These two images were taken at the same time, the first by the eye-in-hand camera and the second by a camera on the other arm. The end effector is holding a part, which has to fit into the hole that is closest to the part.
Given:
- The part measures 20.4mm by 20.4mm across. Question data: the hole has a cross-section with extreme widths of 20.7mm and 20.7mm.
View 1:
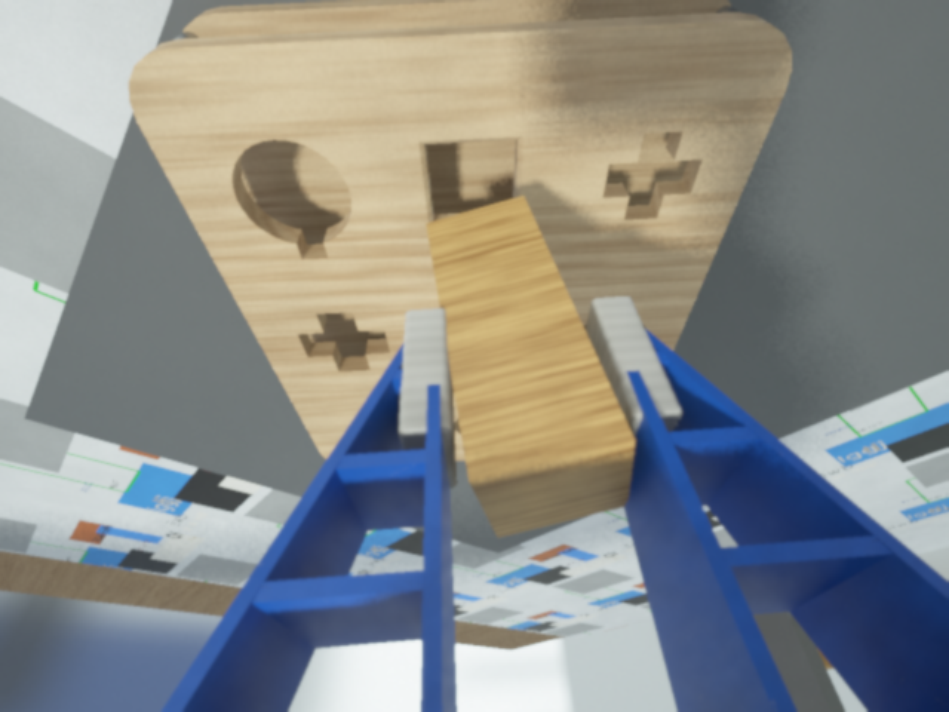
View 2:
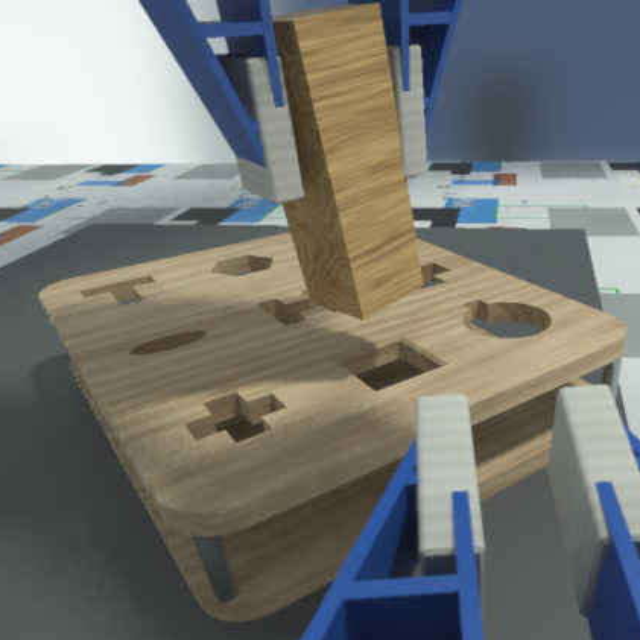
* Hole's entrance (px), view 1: (472, 188)
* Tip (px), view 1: (484, 250)
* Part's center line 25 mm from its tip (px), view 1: (508, 330)
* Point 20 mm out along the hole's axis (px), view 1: (476, 237)
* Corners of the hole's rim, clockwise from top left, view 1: (423, 146), (518, 141), (515, 224), (433, 228)
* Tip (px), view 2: (366, 293)
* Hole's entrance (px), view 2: (389, 361)
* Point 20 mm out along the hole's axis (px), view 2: (382, 288)
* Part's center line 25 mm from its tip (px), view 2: (343, 190)
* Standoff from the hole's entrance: 17.5 mm
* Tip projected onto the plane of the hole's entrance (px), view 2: (373, 356)
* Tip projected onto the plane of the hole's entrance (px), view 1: (480, 207)
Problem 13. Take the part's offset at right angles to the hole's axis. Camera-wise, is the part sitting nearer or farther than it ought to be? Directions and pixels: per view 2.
farther
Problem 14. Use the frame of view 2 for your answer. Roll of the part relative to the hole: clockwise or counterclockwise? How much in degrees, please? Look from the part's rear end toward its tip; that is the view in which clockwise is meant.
10 degrees counterclockwise
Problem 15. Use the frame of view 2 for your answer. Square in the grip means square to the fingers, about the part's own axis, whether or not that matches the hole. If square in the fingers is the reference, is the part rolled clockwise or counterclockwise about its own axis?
Counterclockwise
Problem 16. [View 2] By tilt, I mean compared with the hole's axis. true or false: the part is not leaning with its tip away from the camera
false
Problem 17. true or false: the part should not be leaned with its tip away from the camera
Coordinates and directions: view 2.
true
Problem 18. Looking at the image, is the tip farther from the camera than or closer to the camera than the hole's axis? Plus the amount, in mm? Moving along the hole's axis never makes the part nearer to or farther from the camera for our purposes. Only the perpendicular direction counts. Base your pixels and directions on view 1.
5.2 mm farther
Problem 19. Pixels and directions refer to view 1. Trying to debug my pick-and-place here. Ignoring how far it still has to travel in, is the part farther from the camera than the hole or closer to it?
Farther
